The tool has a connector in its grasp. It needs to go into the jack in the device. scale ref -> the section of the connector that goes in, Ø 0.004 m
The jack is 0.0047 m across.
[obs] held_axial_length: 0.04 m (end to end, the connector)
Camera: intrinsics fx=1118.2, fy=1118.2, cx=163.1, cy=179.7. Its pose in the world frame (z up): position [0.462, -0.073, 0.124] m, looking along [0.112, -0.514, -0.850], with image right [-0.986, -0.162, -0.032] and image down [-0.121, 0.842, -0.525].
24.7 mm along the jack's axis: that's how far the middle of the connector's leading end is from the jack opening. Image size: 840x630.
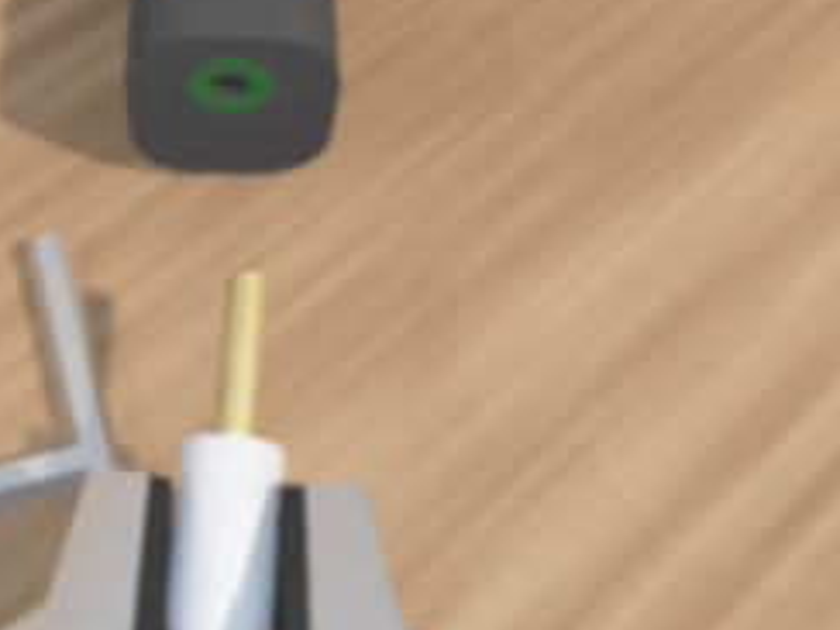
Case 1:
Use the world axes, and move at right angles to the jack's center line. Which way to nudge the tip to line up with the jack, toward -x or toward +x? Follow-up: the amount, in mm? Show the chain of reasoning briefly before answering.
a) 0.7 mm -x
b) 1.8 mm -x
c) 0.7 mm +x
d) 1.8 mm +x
Move to the right ≈ -1.9 mm, along [-0.99, -0.13, 0.03]
Move away from the viewer ≈ 1.2 mm, along [-0.03, 0.00, -1.00]
x: -1.9 × -0.99 + 1.2 × -0.03 = 1.8 mm
=> d
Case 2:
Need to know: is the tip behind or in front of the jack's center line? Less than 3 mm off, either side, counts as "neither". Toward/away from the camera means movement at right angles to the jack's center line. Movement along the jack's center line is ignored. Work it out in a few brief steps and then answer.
Tip at [248, 273], jack at [230, 85]
Gap along the axis ≈ 24.7 mm
Pushed straight in, it lands at [246, 78]
Its miss has a component of 6.6 px toward the viewer
Scale that way ≈ 5.28 px/mm
Offset = 6.6 / 5.28 = 1.2 mm
=> neither
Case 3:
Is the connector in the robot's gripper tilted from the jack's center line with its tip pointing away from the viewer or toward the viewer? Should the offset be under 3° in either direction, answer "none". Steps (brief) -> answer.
If it were straight, the connector would be seen about 63° from end-on
It's seen about 67° from end-on
Its rear end leans 67 - 63 = 4° away from the viewer, so its tip points toward the viewer
=> toward
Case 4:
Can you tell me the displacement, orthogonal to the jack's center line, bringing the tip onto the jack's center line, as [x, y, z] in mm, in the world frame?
[1.8, 0.2, -1.3]
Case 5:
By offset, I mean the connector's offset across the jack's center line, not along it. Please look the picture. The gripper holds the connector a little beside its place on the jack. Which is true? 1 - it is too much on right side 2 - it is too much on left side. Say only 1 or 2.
1
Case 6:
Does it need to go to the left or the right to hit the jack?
left
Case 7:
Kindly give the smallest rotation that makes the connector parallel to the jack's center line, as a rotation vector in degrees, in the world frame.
[4, 1, 5]
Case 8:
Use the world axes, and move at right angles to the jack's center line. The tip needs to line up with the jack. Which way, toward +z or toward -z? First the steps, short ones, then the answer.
Move to the right ≈ -1.9 mm, along [-0.99, -0.13, 0.03]
Move away from the viewer ≈ 1.2 mm, along [-0.03, 0.00, -1.00]
z: -1.9 × 0.03 + 1.2 × -1.0 = -1.3 mm
=> -z
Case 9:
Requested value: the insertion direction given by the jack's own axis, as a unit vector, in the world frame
[0.13, -0.99, 0.00]
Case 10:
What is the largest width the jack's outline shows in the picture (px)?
41
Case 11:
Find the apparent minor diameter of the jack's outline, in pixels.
24
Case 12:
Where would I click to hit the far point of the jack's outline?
[230, 97]
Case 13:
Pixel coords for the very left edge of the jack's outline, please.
[209, 85]
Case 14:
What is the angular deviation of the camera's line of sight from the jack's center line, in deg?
53
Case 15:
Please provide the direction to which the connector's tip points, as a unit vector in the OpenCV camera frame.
[0.12, -0.88, 0.46]
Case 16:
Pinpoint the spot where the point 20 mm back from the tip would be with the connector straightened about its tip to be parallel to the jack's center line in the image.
[250, 467]
